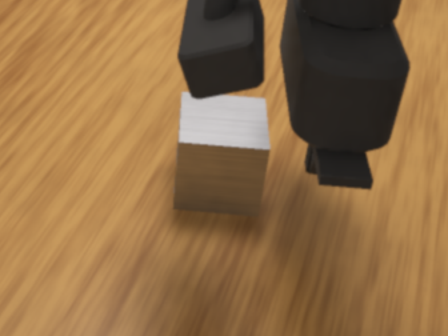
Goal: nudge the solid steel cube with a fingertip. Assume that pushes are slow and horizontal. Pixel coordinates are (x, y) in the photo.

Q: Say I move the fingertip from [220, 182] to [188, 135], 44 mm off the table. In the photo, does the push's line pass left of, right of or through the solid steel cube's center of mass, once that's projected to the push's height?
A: Left of it

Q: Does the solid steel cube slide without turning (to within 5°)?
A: No.
